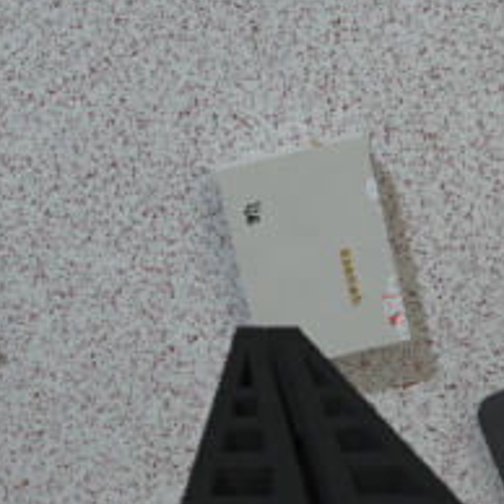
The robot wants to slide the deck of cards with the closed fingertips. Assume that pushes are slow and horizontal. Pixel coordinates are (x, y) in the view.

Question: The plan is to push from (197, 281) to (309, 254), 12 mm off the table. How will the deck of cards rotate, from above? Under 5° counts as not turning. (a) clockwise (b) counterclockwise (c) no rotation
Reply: c
